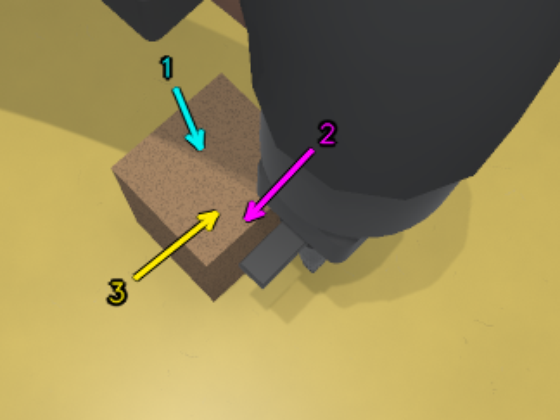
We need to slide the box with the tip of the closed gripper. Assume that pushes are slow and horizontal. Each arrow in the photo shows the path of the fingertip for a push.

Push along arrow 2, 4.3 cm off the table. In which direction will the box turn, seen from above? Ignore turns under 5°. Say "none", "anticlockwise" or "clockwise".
clockwise
